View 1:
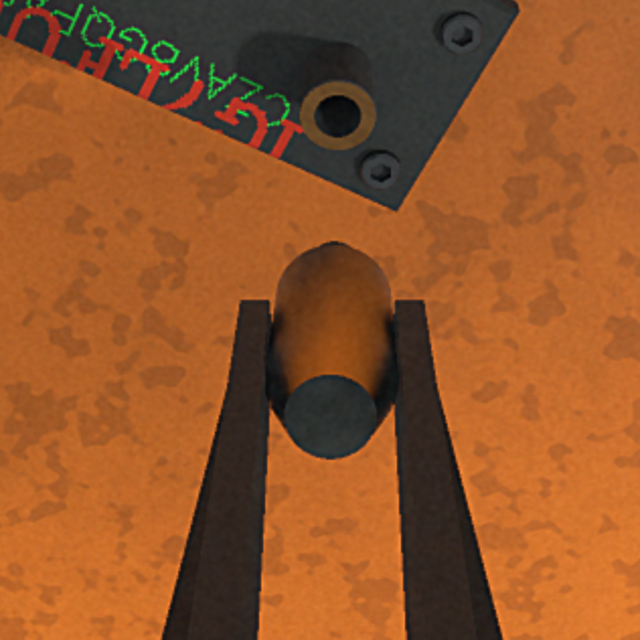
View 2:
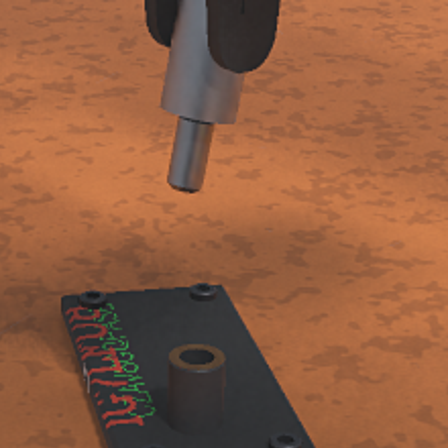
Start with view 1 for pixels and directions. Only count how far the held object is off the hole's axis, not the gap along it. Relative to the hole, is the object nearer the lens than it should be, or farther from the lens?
Farther

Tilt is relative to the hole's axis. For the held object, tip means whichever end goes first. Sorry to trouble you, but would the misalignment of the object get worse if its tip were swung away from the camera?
Yes

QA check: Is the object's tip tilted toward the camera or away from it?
The tip is tilted 13° away from the camera.
